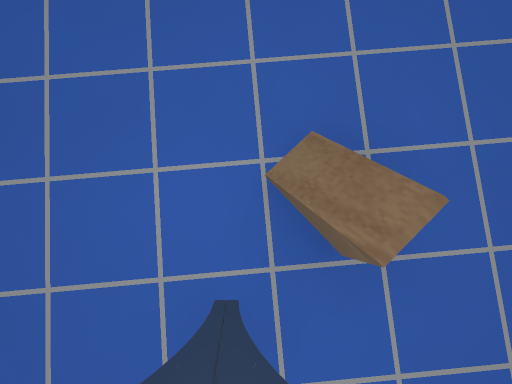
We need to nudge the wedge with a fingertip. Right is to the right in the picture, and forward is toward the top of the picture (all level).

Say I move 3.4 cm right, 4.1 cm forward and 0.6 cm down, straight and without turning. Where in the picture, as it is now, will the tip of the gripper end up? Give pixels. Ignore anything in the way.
[311, 198]

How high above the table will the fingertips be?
0.9 cm

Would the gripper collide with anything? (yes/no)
yes
